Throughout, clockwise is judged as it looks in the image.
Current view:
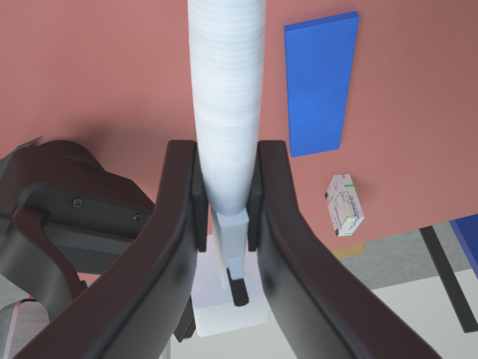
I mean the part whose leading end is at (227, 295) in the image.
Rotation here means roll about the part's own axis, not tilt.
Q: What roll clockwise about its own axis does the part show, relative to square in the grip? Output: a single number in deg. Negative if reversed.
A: -11
